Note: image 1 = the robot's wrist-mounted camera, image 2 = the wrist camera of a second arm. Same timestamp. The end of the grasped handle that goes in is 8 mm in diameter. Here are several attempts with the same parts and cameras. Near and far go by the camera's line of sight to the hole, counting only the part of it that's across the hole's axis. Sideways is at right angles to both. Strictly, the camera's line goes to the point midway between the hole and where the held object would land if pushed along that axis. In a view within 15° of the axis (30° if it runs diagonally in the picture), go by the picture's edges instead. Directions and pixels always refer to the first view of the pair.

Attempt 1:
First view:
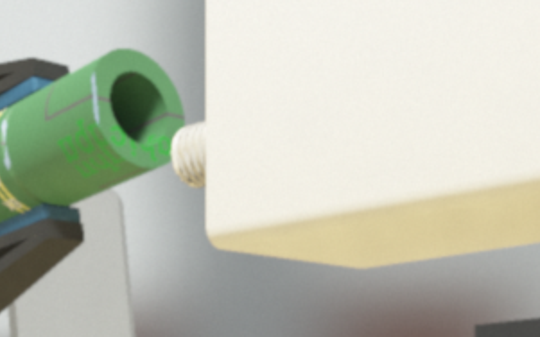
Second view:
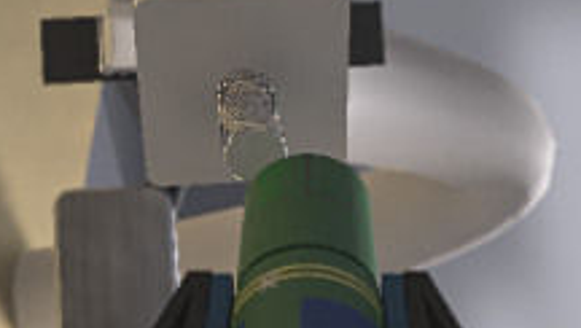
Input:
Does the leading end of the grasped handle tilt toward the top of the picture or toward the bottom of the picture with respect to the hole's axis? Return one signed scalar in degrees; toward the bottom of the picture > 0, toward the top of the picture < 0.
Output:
-7.5
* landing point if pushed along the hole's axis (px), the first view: [177, 163]

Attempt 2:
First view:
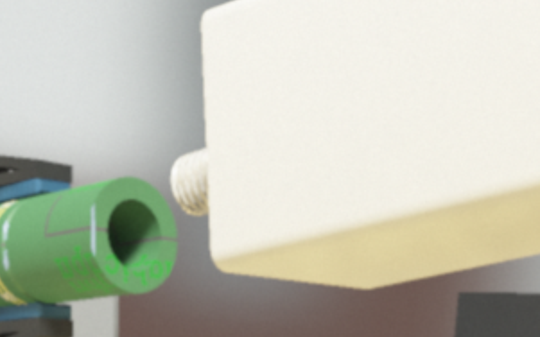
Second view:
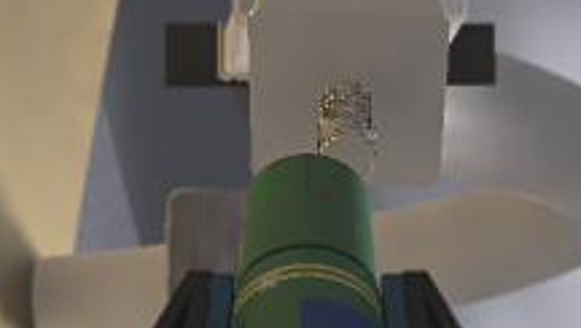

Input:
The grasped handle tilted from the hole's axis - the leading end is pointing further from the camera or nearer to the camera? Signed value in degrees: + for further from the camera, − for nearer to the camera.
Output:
-0.8

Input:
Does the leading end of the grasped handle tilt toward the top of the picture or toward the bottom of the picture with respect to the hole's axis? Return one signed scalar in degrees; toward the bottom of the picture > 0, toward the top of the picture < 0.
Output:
+2.6
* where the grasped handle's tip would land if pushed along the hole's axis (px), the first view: [136, 197]

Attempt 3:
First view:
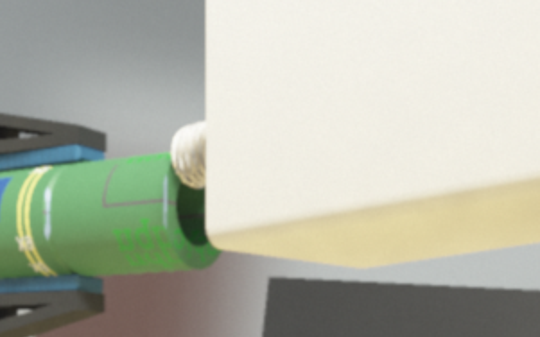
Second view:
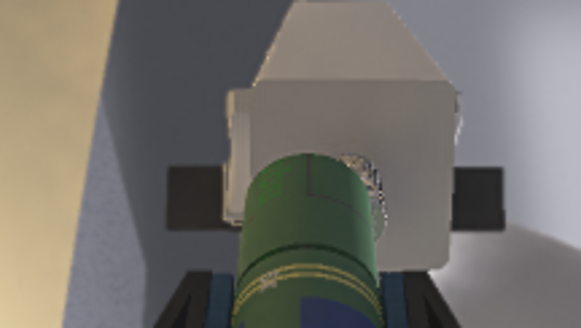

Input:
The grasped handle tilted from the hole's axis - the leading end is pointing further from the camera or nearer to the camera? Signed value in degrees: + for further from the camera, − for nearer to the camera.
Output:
+12.0

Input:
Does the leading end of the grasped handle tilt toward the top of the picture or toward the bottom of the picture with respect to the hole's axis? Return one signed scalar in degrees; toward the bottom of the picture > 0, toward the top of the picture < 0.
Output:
+3.4
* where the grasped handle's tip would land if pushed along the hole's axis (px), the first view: [182, 158]
